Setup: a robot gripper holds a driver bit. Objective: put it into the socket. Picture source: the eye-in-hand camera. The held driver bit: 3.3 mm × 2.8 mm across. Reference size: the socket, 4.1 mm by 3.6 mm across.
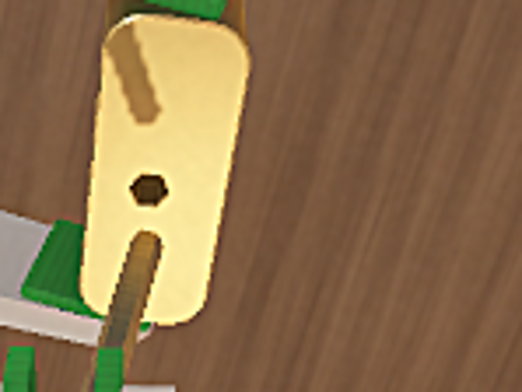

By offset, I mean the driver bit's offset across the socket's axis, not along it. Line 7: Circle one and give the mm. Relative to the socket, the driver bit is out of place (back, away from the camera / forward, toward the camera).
Forward, toward the camera, 1.2 mm
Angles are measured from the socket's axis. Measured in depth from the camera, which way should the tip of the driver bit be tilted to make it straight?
Away from the camera
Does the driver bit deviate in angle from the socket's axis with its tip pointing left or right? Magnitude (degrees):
Right, 9.3°
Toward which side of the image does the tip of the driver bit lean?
Right
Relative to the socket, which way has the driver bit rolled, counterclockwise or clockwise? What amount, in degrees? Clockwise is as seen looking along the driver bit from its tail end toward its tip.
Can't tell exactly from this view: probably between 9.0° clockwise and 21.0° counterclockwise. A closer look or another angle would help.
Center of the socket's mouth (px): [149, 190]
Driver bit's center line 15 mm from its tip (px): [117, 339]
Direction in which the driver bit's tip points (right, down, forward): [0.17, -0.70, 0.70]
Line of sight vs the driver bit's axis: 36.3°
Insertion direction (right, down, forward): [0.00, -0.68, 0.73]
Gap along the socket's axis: 11.8 mm
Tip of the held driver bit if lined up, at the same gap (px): [147, 252]
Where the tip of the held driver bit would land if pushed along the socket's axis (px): [149, 180]
